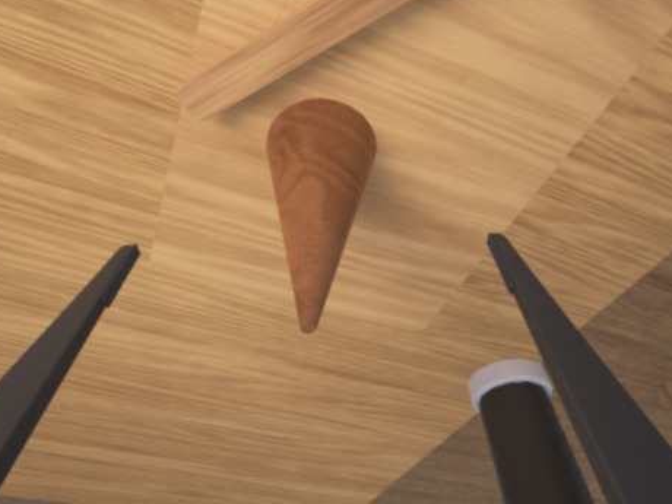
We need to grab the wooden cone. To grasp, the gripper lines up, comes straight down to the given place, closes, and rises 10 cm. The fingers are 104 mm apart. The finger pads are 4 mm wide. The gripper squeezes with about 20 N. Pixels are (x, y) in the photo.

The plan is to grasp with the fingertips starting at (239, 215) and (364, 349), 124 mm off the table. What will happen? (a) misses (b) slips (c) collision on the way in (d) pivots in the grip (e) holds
e
